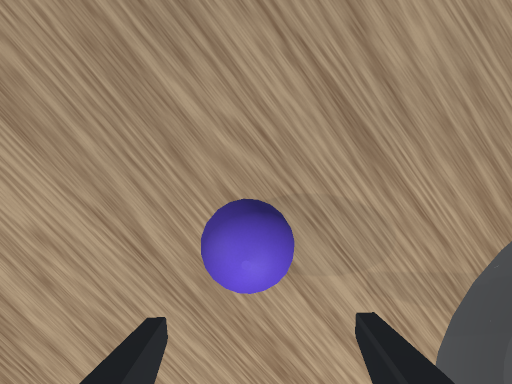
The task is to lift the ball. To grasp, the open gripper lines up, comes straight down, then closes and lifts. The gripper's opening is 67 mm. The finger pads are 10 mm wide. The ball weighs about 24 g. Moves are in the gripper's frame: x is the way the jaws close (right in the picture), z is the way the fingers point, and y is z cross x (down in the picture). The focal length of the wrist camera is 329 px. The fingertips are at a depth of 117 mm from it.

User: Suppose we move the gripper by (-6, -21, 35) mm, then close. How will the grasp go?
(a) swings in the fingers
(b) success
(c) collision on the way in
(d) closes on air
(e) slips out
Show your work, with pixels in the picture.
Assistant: Open fingertips: (171, 237) and (320, 233)
Their height above the table: 23 mm
Way in: clear.
The fingers overlap it by 19 mm from their tips.
Width at the pads: 41 mm
Once gripped, the pads press on it about 15° from head-on.
Weight: about 24 g
Center of mass: (247, 245), 5 mm horizontally from the middle of where it's gripped
The pads can hold that.
Answer: b
